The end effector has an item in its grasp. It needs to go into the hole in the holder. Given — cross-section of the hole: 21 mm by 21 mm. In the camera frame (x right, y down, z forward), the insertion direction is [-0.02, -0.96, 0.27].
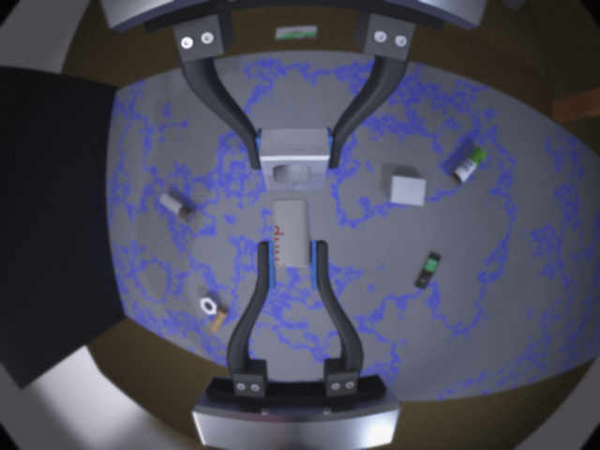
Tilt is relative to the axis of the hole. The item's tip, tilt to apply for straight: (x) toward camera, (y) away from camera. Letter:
y
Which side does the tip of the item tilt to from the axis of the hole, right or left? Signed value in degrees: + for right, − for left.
-1
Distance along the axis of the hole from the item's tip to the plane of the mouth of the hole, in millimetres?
15 mm
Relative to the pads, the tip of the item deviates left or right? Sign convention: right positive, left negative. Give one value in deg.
-1
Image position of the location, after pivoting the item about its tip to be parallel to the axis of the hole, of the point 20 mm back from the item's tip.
[292, 237]
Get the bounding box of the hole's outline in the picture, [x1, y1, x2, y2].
[271, 164, 312, 183]
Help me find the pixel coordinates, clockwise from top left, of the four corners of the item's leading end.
[272, 199], [305, 198], [308, 203], [280, 204]
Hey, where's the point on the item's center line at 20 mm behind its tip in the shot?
[292, 238]
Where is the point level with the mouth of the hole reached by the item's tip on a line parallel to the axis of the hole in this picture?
[291, 177]
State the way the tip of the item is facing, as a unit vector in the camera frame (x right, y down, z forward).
[-0.02, -1.00, 0.06]
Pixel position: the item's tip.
[291, 201]
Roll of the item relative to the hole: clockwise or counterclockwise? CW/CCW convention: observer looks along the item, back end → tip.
counterclockwise
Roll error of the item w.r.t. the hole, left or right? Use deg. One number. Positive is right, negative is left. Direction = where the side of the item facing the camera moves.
-9
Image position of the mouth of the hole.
[292, 174]
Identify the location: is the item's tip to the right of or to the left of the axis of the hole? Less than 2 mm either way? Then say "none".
none
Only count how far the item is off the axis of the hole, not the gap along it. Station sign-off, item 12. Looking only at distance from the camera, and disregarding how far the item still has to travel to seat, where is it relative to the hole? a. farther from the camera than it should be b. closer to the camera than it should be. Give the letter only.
a
